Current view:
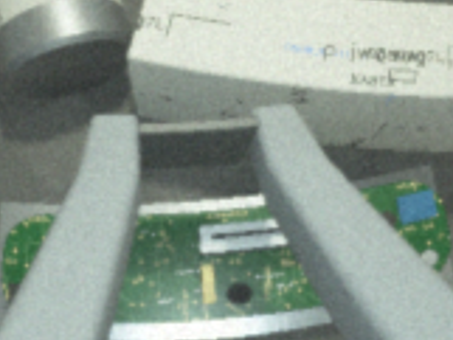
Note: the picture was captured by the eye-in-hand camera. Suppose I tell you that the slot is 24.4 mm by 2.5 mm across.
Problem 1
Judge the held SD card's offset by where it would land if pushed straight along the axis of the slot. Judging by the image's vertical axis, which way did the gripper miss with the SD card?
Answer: Up

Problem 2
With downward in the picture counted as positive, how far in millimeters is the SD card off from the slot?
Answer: -18.1 mm

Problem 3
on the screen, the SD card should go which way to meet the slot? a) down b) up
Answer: a

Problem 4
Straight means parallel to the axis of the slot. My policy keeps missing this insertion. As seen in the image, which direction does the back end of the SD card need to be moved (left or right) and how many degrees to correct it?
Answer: Left, 3 degrees

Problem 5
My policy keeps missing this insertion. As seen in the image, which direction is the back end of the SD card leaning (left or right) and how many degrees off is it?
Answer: Right, 3 degrees

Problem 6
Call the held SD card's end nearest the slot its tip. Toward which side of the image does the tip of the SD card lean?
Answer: Left

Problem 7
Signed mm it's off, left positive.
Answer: 17.1 mm

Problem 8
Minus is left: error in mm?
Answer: -17.1 mm

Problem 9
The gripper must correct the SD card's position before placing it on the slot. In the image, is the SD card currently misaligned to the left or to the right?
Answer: To the left
